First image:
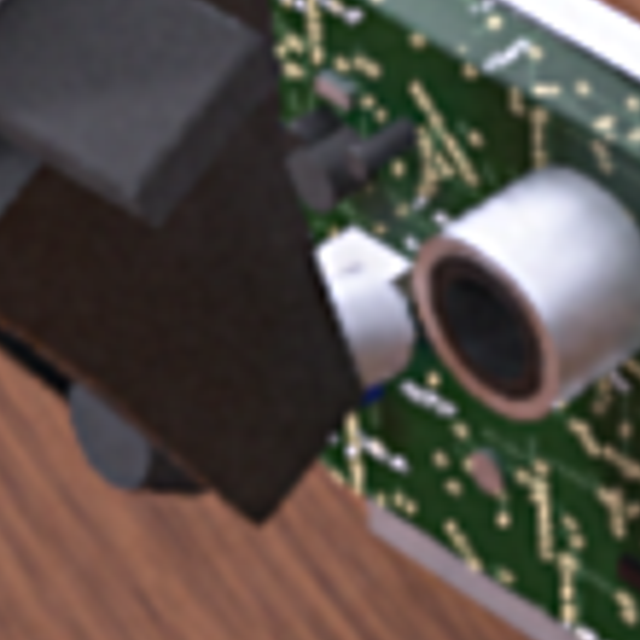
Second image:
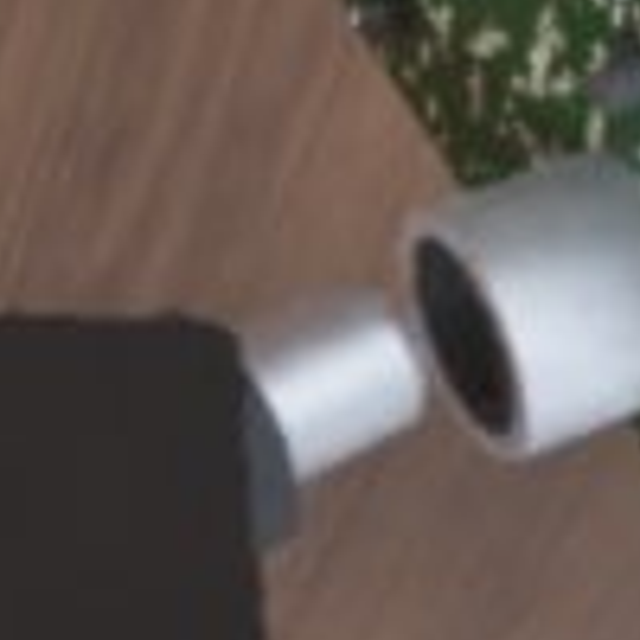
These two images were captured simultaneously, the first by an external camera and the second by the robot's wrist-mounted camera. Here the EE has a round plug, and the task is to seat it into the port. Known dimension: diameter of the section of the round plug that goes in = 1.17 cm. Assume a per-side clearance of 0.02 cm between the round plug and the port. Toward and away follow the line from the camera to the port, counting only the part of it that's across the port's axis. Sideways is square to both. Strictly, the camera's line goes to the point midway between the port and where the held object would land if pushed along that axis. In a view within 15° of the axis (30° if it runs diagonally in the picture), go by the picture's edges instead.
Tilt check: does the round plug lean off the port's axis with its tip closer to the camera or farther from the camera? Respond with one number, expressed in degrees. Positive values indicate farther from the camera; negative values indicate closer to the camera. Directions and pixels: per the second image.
7
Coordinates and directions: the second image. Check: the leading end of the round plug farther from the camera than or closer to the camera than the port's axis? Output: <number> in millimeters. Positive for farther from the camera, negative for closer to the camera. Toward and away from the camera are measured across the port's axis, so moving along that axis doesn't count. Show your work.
The second image: tip at (391, 343), port at (461, 337)
The first image: tip at (386, 314), port at (485, 328)
Let g be the gap along the axis, d the offset away from the second image's camera, and s the offset downward in the second image
s ≈ -1.4 mm
In the second image it looks 4.8 mm out along the axis: 0.95 g + 0.3 d = 4.8
In the first image it looks -6.7 mm across the axis (down is positive): 0.98 d - 0.17 s = -6.7
Solving: g = 7.3 mm, d = -7.1 mm
So: -7.1
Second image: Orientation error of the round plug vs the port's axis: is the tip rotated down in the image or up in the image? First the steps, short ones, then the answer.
Tip at (391, 343)
10 mm back along its center line: (274, 402)
If it were straight, that would be at (262, 387)
The difference has a component of 18.3 px down in the image
At about 13.8 px/mm, that's 18.3 / 13.8 = 1.3 mm
Its tail end leans asin(1.3 / 10) = 7° that way, so its tip points up in the image
So: Up
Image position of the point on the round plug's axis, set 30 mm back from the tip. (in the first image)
(152, 412)
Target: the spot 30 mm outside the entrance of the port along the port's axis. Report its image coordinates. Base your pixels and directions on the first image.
(265, 474)
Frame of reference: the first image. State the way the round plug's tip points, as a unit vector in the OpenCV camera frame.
[0.69, -0.30, 0.66]
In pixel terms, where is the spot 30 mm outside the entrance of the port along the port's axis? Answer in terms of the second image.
(86, 460)
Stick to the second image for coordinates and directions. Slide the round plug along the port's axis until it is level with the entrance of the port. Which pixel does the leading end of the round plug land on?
(482, 310)
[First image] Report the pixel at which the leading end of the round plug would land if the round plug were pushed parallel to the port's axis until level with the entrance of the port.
(438, 280)
